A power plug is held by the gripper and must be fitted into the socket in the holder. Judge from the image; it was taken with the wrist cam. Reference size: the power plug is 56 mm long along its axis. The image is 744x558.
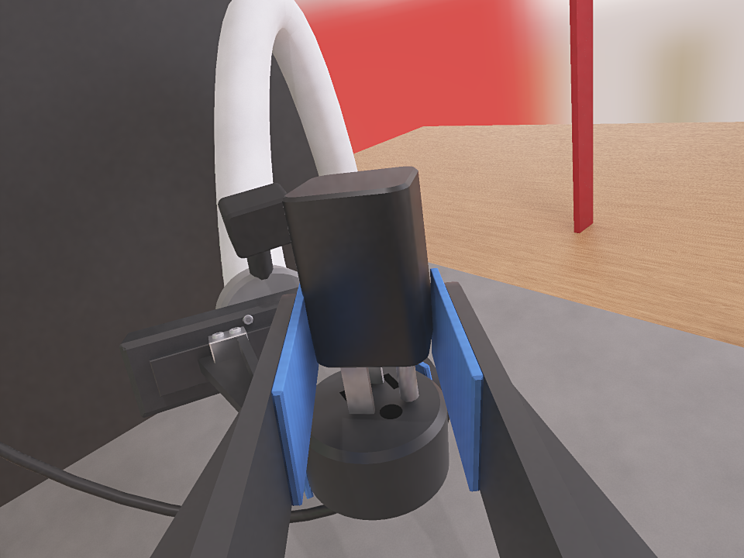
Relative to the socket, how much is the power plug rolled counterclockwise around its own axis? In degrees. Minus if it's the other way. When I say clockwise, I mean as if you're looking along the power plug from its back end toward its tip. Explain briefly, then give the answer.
Across its tip, its midline runs from x=356, y=397 to x=418, y=397
Matched to the socket, that would run from x=372, y=383 to x=403, y=413
So it's rolled about 51° counterclockwise
=> 51
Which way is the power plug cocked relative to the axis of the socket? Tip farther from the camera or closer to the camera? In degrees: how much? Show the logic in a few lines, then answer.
If it were straight, the power plug would be seen about 53° from end-on
It's seen about 55° from end-on
Its back end leans 55 - 53 = 2° farther from the camera, so its tip points closer to the camera
=> Closer, 2°
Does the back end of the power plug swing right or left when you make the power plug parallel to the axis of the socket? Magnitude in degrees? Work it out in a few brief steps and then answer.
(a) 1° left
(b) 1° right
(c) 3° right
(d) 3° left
Tip at x=387, y=397
50 mm back along its center line: x=357, y=207
If it were straight, that would be at x=368, y=208
The difference has a component of 11.3 px left
At about 4.61 px/mm, that's 11.3 / 4.61 = 2.5 mm
Its back end leans asin(2.5 / 50) = 3° that way, so its tip points right
=> c
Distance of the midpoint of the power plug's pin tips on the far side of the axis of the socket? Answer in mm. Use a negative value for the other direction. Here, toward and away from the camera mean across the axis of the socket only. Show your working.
Tip at x=387, y=397, socket at x=379, y=399
Gap along the axis ≈ 0.7 mm
Pushed straight in, it lands at x=387, y=399
Its miss has a component of 1.1 px closer to the camera
Scale that way ≈ 2.44 px/mm
Offset = 1.1 / 2.44 = 0.5 mm
=> -0.5
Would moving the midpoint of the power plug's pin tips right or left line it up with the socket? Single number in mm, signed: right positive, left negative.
-1.9
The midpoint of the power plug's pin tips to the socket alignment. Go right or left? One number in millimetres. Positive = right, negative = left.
-1.9
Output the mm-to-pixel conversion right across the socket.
3.9
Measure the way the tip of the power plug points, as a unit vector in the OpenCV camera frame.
[0.14, 0.92, 0.37]
